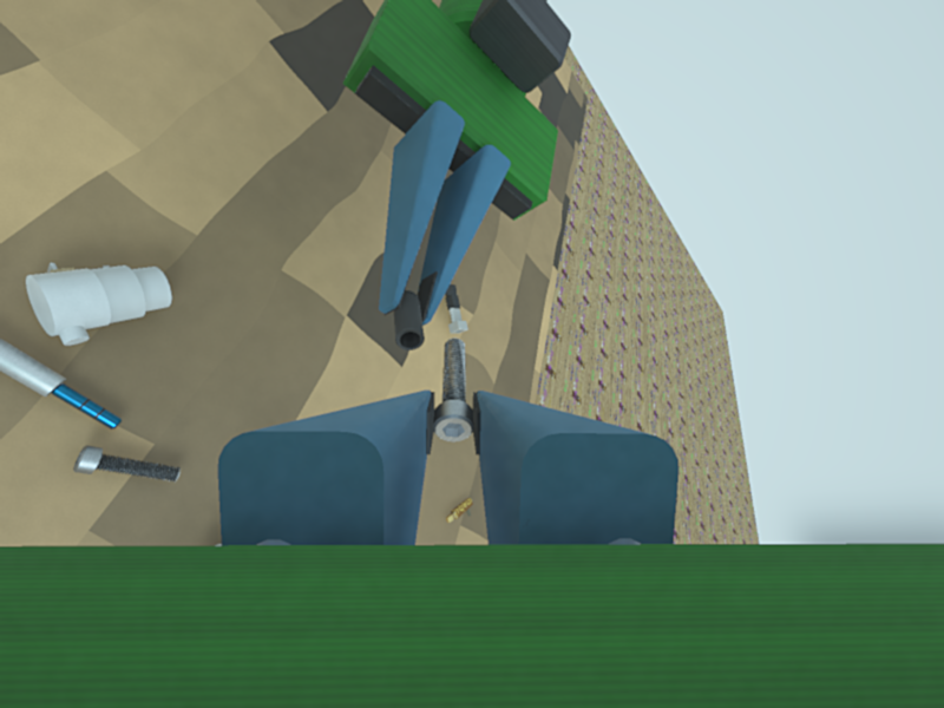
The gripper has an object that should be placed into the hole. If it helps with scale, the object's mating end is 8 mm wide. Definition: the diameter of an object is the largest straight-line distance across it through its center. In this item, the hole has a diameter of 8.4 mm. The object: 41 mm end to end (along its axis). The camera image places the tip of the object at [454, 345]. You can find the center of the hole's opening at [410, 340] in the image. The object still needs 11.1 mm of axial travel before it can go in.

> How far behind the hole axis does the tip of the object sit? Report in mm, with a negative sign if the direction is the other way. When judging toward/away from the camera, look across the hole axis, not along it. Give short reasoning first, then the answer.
Tip at [454, 345], hole at [410, 340]
Gap along the axis ≈ 11.1 mm
Pushed straight in, it lands at [450, 327]
Its miss has a component of 5.5 px toward the viewer
Scale that way ≈ 1.99 px/mm
Offset = 5.5 / 1.99 = 2.8 mm
Final answer: -2.8
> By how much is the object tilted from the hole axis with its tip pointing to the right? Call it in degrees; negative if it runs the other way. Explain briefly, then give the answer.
Tip at [454, 345]
30 mm back along its center line: [453, 403]
If it were straight, that would be at [467, 404]
The difference has a component of 13.7 px to the left
At about 3.08 px/mm, that's 13.7 / 3.08 = 4.4 mm
Its back end leans asin(4.4 / 30) = 8° that way, so its tip points to the right
Final answer: 8
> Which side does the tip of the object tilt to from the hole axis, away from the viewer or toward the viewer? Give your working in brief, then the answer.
If it were straight, the object would be seen about 41° from end-on
It's seen about 38° from end-on
Its back end leans 41 - 38 = 3° toward the viewer, so its tip points away from the viewer
Final answer: away
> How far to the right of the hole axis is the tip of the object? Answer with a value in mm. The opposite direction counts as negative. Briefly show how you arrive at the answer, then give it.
Tip at [454, 345], hole at [410, 340]
Gap along the axis ≈ 11.1 mm
Pushed straight in, it lands at [450, 327]
Its miss has a component of 41.8 px to the right
Scale that way ≈ 2.54 px/mm
Offset = 41.8 / 2.54 = 16.5 mm
Final answer: 16.5
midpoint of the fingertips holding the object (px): [453, 409]
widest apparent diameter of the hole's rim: 21 px
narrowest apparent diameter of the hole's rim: 16 px
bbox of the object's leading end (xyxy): [444, 337, 464, 353]
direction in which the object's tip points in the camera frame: [-0.02, -0.64, 0.77]
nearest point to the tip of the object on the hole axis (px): [412, 358]
